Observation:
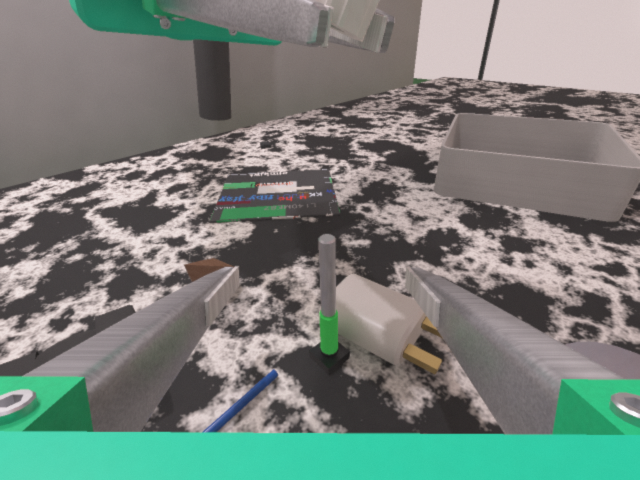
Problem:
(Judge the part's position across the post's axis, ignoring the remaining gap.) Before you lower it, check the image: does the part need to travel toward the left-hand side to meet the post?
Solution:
Yes

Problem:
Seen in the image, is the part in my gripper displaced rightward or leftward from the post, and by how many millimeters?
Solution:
Rightward, 3.0 mm

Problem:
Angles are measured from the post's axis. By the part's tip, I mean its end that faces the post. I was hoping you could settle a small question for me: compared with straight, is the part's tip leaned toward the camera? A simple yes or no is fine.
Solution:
Yes

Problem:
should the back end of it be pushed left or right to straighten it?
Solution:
left

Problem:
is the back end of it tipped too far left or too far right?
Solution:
right

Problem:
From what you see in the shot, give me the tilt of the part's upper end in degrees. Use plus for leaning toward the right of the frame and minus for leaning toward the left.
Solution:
25°

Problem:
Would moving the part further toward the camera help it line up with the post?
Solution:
Yes

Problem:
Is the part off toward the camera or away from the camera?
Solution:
away from the camera
